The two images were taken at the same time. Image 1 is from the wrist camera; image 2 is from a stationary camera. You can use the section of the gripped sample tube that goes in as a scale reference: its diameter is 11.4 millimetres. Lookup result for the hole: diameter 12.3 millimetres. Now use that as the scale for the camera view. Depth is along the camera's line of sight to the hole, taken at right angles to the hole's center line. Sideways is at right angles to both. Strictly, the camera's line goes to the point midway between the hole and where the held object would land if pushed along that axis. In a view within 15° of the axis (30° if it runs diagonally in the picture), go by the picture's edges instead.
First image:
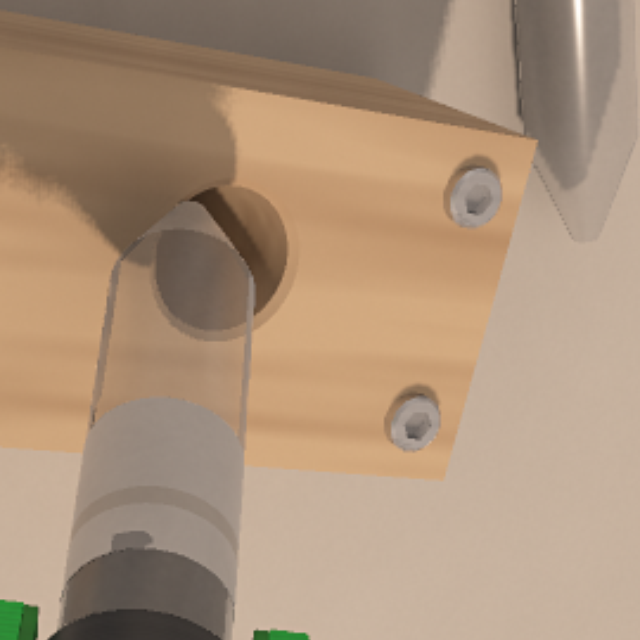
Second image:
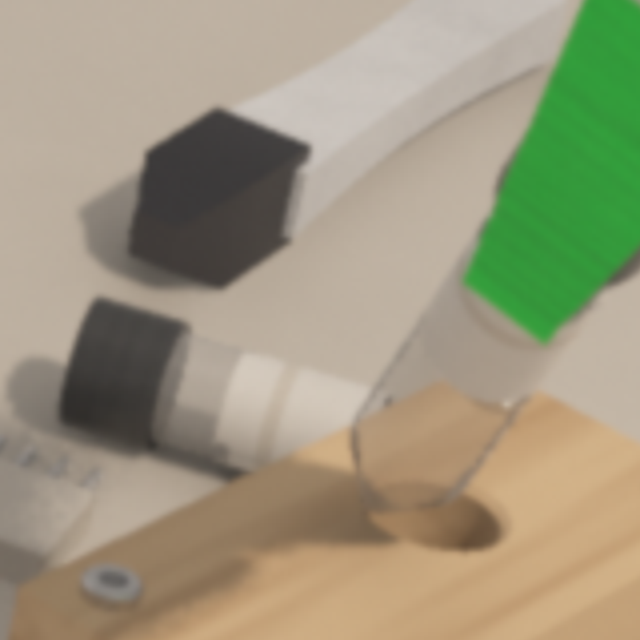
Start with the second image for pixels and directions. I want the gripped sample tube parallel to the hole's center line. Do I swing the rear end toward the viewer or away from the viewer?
away

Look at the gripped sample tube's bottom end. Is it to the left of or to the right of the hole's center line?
left

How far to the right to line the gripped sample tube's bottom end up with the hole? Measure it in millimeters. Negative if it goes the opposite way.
5

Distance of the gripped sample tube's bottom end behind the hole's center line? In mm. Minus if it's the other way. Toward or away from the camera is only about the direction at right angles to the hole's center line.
-2
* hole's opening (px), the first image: (225, 261)
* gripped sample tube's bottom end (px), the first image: (190, 216)
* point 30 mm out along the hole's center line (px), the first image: (401, 370)
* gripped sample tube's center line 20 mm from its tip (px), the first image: (173, 369)
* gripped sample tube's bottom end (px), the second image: (377, 499)
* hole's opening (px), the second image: (435, 510)
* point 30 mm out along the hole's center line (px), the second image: (509, 210)
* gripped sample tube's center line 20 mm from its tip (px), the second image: (448, 397)
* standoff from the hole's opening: 1 mm
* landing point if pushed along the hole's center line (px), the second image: (374, 508)
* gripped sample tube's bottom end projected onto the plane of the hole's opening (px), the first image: (185, 213)

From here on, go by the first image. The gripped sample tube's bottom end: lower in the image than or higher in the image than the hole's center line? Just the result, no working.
higher

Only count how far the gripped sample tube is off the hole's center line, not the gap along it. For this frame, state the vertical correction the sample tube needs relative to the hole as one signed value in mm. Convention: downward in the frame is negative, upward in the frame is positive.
-2 mm

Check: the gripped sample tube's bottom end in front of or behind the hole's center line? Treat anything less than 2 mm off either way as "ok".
in front
